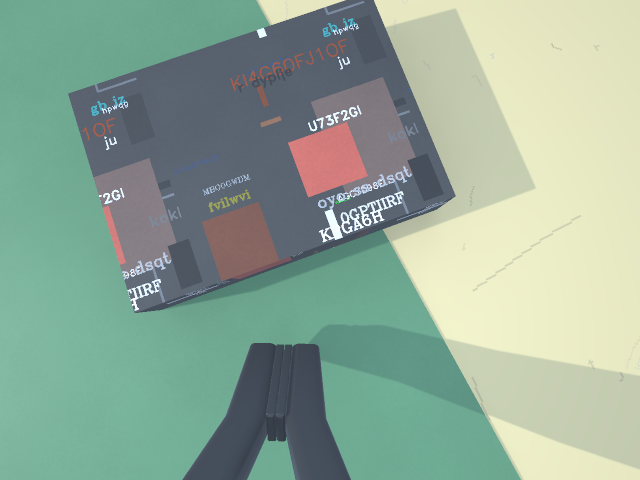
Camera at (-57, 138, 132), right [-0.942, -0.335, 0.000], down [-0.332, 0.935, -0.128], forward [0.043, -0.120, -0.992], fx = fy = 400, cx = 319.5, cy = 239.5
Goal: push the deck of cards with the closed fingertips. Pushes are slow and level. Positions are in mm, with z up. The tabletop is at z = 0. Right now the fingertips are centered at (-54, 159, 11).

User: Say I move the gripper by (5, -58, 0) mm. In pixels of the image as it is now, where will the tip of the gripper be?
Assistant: (334, 171)

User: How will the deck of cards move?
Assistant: It slides, and turns counterclockwise by about 20° (seen from above).

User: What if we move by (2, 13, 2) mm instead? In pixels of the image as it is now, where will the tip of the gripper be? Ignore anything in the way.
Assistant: (262, 397)

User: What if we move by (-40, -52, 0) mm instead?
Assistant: (465, 234)
